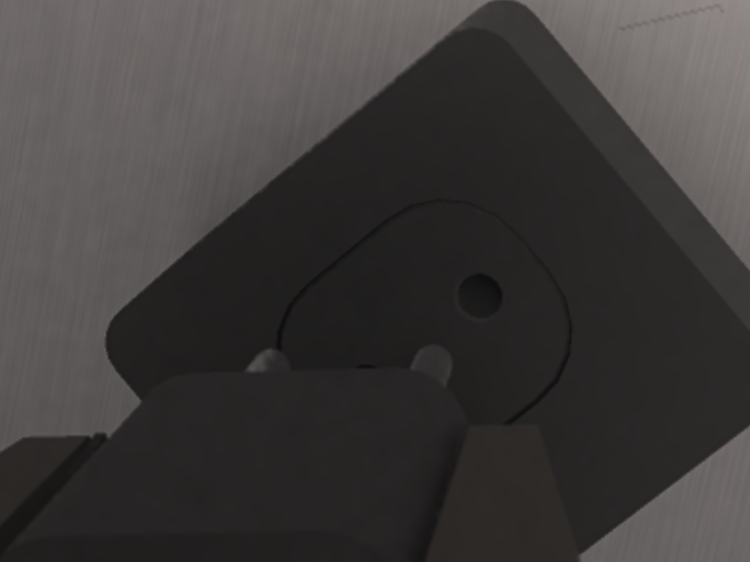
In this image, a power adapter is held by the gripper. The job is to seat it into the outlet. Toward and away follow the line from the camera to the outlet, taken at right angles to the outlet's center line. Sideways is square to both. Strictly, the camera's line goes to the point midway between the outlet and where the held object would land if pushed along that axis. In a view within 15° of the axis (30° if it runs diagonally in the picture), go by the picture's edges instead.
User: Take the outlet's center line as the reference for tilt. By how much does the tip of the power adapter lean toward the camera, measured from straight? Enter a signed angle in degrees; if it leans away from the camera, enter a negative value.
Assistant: -2.2°
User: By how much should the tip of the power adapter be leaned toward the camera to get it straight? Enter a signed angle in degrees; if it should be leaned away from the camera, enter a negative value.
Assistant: 2.2°
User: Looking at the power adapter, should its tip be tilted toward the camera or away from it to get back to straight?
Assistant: toward
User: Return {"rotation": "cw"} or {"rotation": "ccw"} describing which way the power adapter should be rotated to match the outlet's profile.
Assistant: {"rotation": "ccw"}
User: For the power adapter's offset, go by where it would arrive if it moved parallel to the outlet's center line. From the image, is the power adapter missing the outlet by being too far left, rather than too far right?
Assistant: Yes
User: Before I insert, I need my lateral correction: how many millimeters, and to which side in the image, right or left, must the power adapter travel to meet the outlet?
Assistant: 6 mm, right
